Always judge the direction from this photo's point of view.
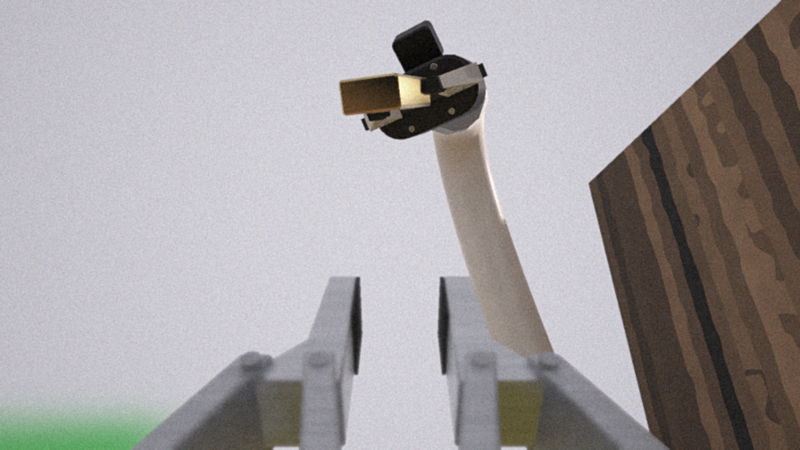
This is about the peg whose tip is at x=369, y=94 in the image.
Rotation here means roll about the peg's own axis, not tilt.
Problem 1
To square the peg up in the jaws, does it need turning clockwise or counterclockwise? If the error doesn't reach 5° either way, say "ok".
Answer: counterclockwise
